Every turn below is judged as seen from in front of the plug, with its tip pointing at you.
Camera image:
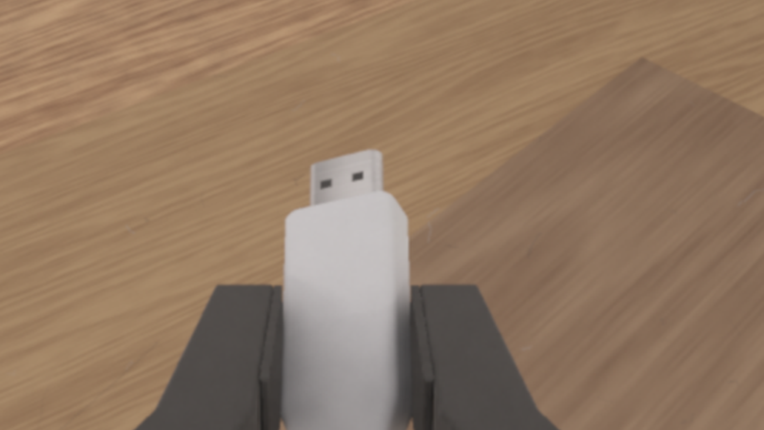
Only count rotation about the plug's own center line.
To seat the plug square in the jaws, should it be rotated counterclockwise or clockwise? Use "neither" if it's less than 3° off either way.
counterclockwise
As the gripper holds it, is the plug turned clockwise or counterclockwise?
clockwise
